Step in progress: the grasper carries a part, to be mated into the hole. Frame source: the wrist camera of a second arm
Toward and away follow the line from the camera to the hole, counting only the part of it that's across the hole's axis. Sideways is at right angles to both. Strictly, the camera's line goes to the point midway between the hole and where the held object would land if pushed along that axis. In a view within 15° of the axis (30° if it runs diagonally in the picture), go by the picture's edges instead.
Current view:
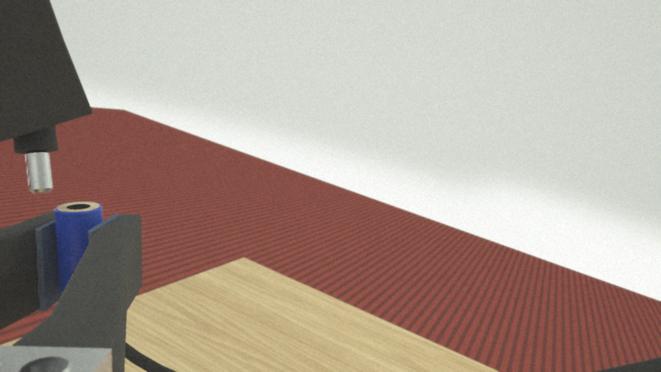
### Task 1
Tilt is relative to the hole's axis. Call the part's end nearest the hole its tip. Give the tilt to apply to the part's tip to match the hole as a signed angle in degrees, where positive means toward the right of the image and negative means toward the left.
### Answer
-2°

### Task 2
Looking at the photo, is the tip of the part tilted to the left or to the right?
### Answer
To the right.

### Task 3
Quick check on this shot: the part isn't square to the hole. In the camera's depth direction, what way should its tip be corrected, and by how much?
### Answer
Away from the camera, 17°

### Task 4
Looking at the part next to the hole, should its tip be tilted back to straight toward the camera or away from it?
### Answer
Its tip should be tilted back away from the camera.

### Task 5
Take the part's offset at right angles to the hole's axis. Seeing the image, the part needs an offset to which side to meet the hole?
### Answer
The right

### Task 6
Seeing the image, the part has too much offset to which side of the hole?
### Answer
The left
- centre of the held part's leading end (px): (41, 192)
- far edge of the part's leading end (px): (41, 193)
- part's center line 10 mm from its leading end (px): (37, 154)
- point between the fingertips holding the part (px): (40, 109)
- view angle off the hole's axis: 75°
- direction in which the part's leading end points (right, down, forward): [0.12, 0.99, -0.02]
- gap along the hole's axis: 4.9 mm
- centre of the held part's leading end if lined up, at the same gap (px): (77, 189)
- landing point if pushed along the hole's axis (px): (42, 210)
